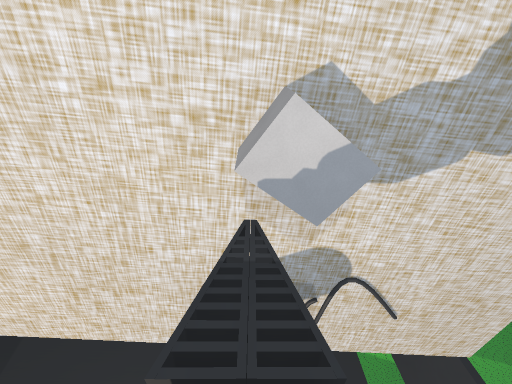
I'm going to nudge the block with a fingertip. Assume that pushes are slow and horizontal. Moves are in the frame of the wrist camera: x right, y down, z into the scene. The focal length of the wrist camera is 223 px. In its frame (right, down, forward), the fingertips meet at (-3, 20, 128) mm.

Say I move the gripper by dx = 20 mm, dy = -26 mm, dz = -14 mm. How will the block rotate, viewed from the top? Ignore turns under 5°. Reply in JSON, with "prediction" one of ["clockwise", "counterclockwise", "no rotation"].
{"prediction": "no rotation"}
